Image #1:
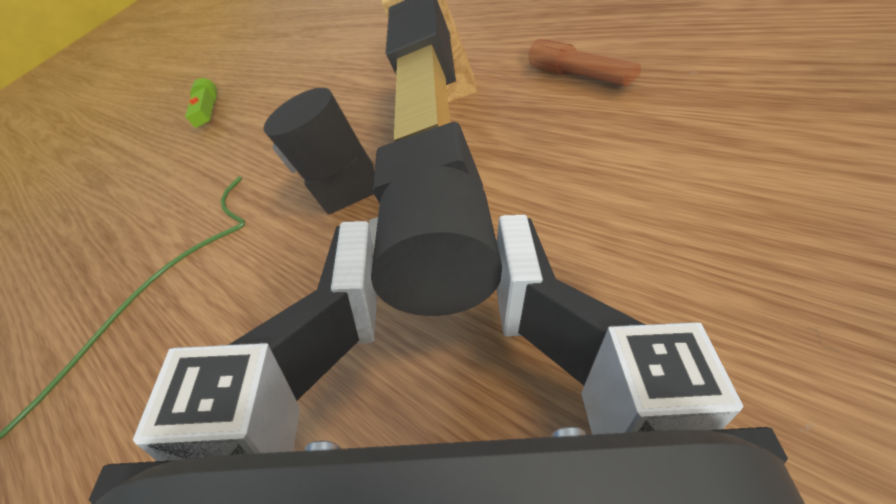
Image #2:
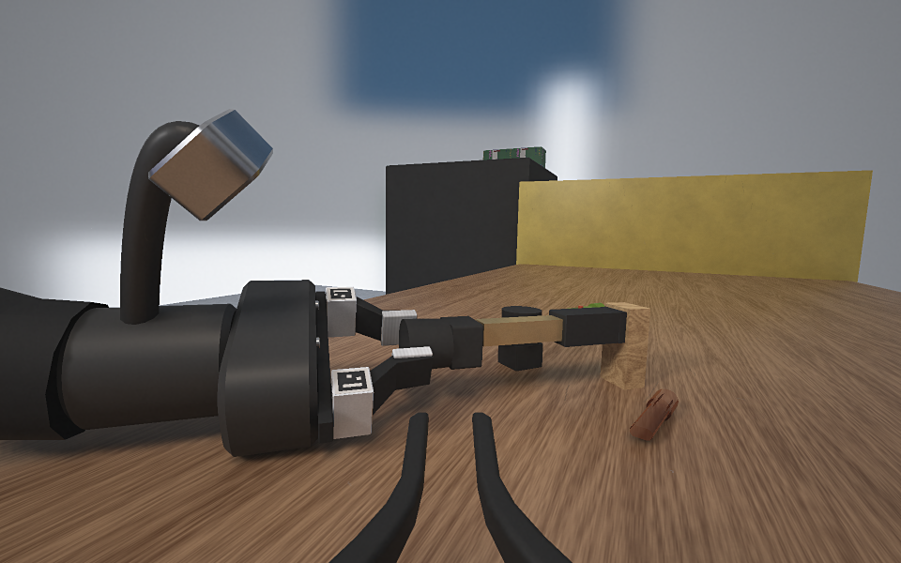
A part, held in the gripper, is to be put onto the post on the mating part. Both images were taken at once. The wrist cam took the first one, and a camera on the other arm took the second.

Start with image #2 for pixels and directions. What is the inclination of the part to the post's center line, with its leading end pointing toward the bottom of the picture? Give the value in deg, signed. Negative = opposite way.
0
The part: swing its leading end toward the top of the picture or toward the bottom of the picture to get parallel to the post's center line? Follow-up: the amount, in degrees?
0 degrees
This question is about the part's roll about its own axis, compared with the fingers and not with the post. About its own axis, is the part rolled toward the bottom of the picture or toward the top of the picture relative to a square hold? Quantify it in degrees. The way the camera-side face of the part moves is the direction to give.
up, 19 degrees
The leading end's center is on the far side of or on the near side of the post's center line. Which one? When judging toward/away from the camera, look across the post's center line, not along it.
far side
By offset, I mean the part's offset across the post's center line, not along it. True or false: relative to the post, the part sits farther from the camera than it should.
True
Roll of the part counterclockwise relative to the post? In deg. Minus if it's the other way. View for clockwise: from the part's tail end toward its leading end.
-1
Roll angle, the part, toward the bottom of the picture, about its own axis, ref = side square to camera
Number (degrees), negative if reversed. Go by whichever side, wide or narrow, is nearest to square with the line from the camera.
17
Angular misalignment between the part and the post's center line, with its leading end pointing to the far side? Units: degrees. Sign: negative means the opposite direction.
0
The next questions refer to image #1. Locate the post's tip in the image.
[424, 150]
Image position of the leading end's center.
[431, 168]
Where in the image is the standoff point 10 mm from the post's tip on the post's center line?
[425, 171]
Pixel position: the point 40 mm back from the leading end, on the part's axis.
[436, 271]
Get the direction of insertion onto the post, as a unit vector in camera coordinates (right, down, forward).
[-0.05, -0.72, 0.69]
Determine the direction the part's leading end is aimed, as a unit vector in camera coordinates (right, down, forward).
[-0.05, -0.72, 0.69]
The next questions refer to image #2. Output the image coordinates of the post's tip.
[479, 332]
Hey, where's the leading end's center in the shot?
[474, 340]
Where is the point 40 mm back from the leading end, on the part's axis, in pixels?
[407, 345]
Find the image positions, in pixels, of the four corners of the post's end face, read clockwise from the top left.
[475, 319], [484, 323], [483, 346], [475, 340]
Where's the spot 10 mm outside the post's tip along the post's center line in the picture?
[463, 333]
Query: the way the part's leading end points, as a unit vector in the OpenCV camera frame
[0.95, -0.02, 0.31]
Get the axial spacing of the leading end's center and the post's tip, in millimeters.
2.9 mm
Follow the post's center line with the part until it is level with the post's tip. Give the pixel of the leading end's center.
[479, 340]
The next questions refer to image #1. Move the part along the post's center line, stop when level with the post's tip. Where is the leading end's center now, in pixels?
[431, 162]
